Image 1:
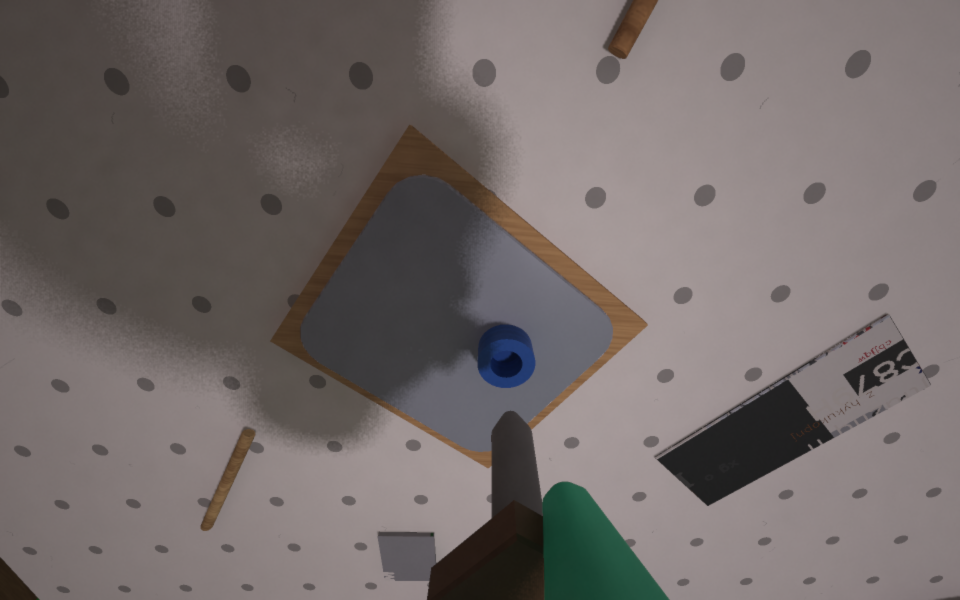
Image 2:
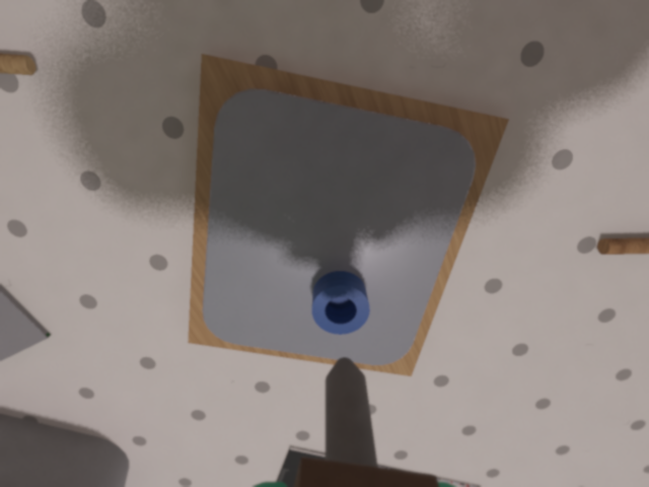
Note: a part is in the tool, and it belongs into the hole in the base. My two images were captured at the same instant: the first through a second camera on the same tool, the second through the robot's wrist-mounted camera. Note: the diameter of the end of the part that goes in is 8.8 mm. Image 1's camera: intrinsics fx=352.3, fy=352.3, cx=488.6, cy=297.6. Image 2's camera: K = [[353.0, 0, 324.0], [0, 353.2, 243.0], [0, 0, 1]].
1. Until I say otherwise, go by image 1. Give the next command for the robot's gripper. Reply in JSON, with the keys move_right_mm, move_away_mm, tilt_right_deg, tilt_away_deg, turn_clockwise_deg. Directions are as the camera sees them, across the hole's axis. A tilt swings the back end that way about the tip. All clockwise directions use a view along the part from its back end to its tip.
{"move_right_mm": 0.0, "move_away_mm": -0.1, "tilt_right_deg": 0, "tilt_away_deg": 0, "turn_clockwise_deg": 0}
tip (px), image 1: (510, 417)
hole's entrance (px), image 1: (506, 364)
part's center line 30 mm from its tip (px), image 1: (520, 558)
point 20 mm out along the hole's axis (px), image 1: (510, 413)
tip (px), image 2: (344, 364)
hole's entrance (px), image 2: (340, 310)
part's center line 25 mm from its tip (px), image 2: (351, 472)
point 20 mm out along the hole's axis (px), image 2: (344, 360)
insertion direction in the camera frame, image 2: [0.00, -0.40, 0.92]
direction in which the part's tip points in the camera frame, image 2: [0.00, -0.40, 0.92]
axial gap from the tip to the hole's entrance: 21 mm
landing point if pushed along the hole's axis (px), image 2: (340, 311)
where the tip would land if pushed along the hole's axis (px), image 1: (506, 364)
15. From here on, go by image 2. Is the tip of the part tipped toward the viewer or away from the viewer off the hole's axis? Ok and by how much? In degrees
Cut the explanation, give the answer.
0 degrees
